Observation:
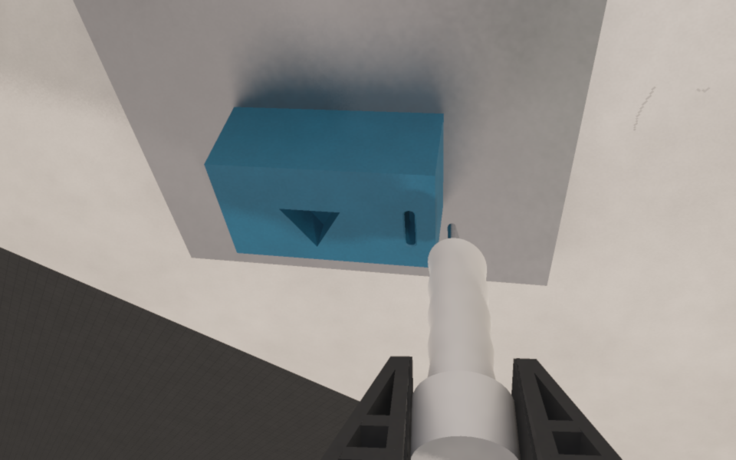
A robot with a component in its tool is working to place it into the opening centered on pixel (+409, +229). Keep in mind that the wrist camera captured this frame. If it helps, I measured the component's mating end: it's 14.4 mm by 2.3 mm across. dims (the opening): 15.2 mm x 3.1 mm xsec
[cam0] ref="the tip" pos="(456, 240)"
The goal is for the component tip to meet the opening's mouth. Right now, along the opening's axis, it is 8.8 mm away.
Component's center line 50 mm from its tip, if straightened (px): (440, 404)

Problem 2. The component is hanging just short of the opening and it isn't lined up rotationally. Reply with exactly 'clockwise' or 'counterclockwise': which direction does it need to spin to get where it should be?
clockwise

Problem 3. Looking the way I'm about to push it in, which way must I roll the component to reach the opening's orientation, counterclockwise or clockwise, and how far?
Clockwise, 14°.
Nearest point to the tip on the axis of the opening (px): (406, 251)

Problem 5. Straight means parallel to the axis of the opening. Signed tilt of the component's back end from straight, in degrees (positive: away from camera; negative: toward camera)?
-4°

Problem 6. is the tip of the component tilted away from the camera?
yes
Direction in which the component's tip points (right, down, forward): [0.08, -0.69, 0.72]

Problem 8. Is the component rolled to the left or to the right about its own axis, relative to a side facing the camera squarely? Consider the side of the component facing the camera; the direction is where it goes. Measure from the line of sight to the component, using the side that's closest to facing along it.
Left

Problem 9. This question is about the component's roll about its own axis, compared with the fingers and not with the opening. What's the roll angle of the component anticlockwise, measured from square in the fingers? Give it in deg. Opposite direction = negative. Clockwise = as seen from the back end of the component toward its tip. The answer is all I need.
14

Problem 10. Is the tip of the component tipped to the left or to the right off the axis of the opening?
Left

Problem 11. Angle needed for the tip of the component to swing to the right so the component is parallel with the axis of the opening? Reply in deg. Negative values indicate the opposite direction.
5
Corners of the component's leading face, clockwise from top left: (447, 224), (454, 223), (465, 256), (457, 257)
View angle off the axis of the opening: 48°

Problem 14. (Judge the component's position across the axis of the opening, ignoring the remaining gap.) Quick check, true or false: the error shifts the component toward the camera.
True

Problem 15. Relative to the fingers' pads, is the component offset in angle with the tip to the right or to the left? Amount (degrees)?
0°
